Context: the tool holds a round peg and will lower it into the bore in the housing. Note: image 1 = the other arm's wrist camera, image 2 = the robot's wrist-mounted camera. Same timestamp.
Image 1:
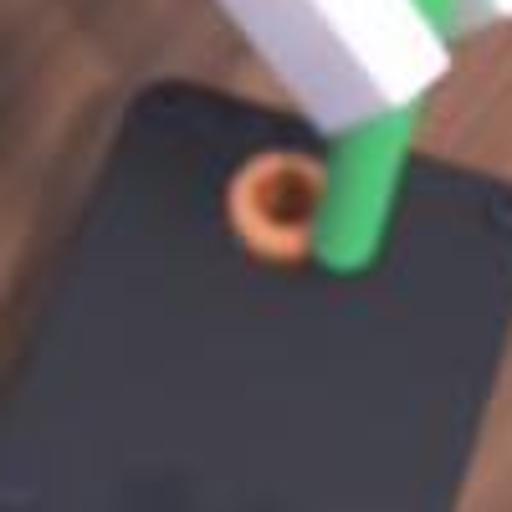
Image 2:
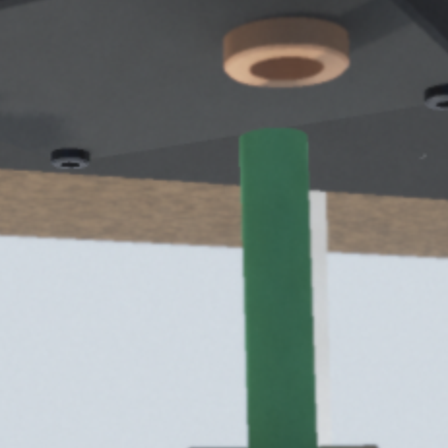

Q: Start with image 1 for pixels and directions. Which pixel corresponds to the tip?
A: (342, 238)

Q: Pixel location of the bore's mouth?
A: (285, 198)

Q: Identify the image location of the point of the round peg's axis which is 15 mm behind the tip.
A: (358, 179)

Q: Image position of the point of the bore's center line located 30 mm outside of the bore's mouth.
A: (316, 77)

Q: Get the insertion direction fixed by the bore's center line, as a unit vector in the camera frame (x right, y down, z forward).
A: [0.01, 0.32, 0.95]

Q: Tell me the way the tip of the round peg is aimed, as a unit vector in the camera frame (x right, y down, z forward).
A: [0.03, 0.35, 0.94]

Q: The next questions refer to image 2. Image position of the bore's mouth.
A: (286, 68)

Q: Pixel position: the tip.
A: (273, 138)

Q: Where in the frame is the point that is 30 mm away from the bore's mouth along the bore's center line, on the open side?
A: (292, 318)

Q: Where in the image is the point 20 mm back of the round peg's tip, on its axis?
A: (278, 292)

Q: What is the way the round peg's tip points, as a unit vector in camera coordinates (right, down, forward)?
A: [-0.02, -0.99, 0.12]

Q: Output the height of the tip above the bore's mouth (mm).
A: 5.4

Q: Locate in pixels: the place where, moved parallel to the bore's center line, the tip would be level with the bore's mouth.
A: (272, 97)

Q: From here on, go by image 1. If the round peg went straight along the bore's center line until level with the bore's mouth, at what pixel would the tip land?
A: (336, 257)

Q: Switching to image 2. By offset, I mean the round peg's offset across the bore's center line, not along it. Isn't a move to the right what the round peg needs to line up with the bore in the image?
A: Yes

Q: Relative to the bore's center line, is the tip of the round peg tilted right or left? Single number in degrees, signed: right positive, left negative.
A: -1

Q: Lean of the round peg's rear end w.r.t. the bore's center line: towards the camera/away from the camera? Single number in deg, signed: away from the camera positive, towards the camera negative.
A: -2

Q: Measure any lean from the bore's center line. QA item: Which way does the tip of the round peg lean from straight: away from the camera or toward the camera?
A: The tip leans 2° away from the camera.

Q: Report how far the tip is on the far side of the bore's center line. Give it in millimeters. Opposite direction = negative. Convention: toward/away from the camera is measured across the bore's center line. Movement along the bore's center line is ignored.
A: 10.9

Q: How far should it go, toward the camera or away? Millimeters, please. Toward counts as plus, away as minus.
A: +10.9 mm
